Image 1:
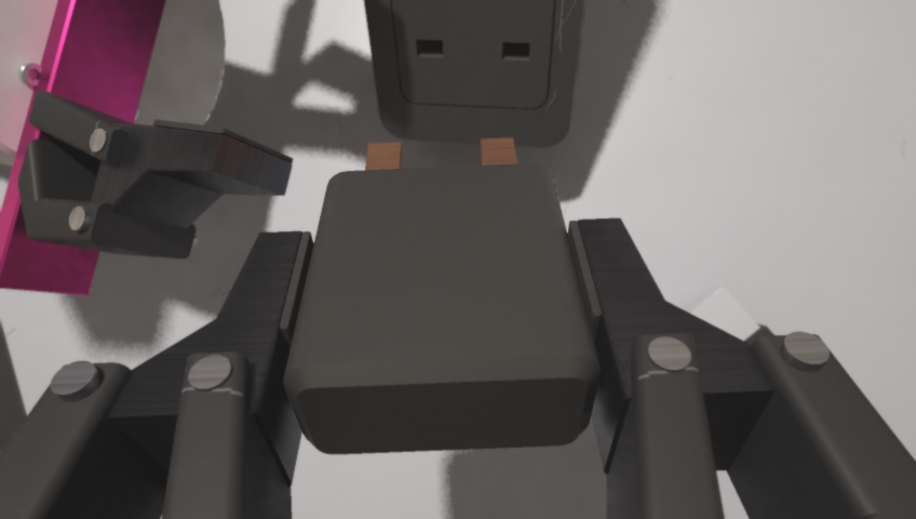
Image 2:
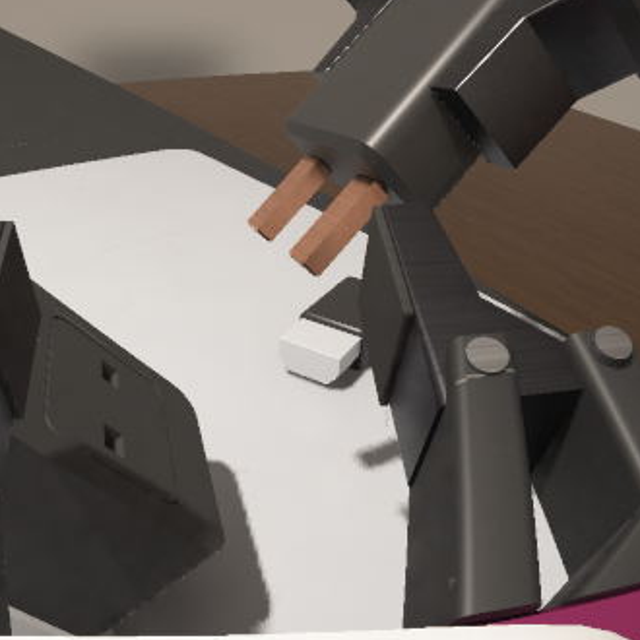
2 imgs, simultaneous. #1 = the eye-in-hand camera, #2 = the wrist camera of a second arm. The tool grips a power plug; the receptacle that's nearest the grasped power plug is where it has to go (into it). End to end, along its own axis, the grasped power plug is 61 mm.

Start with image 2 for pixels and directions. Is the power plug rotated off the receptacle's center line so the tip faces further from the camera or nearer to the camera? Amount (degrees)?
nearer, 9°

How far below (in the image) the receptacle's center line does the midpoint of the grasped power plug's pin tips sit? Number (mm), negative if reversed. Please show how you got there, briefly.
Tip at [278, 248], receptacle at [111, 405]
Gap along the axis ≈ 45.1 mm
Pushed straight in, it lands at [112, 405]
Its miss has a component of 1.2 px toward the bottom of the picture
Scale that way ≈ 5.06 px/mm
Offset = 1.2 / 5.06 = 0.2 mm
So: 0.2

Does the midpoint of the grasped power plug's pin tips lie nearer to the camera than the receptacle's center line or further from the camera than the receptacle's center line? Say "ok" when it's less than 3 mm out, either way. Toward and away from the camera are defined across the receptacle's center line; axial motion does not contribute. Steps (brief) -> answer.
Image 2: tip at [278, 248], receptacle at [111, 405]
Image 1: tip at [441, 147], receptacle at [472, 50]
Let g be the gap along the axis, d the offset away from image 2's camera, and s the offset downward in image 2
s ≈ 0.2 mm
In image 2 it looks 40.7 mm out along the axis: 0.9 g + 0.43 d = 40.7
In image 1 it looks 0.1 mm across the axis (right is positive): 0.99 d - 0.16 s = 0.1
Solving: g = 45.2 mm, d = 0.1 mm
So: ok

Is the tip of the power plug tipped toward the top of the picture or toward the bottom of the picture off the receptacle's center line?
down

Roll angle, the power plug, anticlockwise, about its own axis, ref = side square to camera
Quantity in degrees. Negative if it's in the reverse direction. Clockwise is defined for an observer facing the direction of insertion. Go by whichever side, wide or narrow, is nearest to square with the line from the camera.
27
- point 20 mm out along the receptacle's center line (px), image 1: [460, 87]
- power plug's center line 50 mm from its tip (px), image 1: [443, 347]
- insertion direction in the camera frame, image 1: [0.15, -0.68, 0.72]
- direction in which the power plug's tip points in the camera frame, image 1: [-0.03, -0.69, 0.73]
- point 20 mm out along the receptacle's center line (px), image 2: [181, 339]
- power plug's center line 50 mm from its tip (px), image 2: [448, 53]
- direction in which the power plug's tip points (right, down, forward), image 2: [-0.66, 0.75, 0.02]
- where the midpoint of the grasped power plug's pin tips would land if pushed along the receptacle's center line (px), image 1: [472, 51]

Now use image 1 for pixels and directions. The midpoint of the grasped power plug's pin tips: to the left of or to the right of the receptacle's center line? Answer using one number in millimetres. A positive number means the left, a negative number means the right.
-0.1
